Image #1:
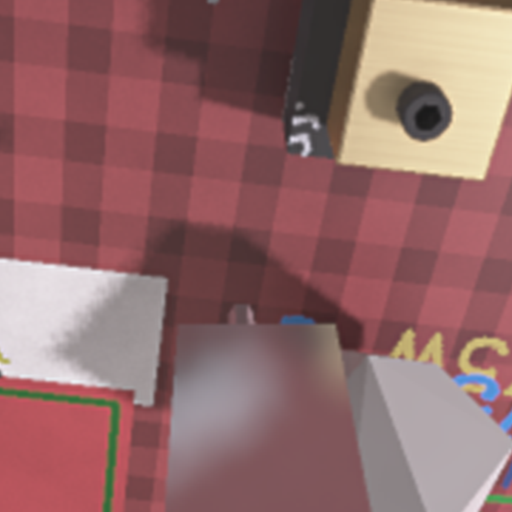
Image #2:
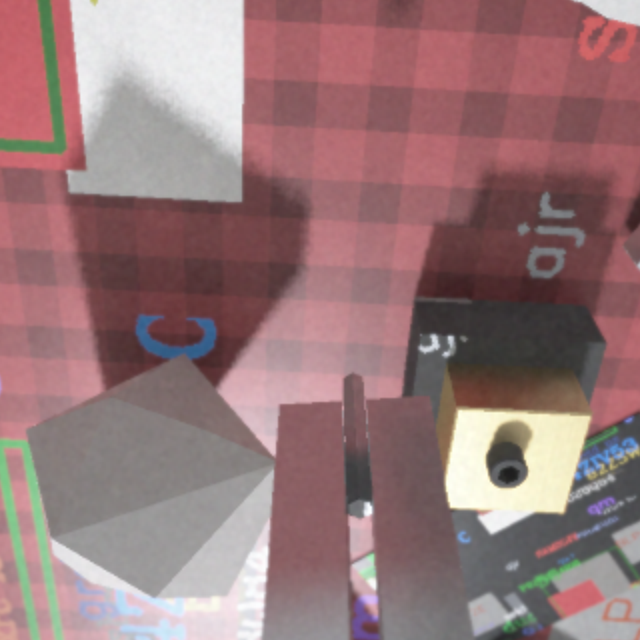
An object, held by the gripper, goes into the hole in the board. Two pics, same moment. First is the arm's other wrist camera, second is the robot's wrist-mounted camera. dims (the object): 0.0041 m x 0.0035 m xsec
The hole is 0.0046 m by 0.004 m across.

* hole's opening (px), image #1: (427, 118)
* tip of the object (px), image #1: (241, 313)
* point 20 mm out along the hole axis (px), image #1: (454, 168)
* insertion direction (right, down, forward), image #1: [0.02, -0.60, 0.80]
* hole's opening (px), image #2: (508, 474)
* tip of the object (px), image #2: (353, 382)
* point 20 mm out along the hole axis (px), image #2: (527, 541)
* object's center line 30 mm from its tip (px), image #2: (358, 486)
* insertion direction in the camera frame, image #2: [0.02, -0.60, 0.80]
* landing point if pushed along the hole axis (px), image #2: (351, 358)
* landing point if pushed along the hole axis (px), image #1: (240, 288)
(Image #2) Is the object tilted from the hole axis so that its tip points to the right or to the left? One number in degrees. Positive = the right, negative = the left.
0
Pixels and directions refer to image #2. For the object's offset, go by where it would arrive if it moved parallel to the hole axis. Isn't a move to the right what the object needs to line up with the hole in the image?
Yes
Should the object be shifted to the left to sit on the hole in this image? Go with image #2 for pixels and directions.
No
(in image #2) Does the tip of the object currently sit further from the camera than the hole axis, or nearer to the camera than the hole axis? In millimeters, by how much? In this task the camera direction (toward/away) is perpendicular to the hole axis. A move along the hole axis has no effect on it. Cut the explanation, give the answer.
nearer, 33 mm
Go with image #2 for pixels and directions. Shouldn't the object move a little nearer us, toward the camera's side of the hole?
No
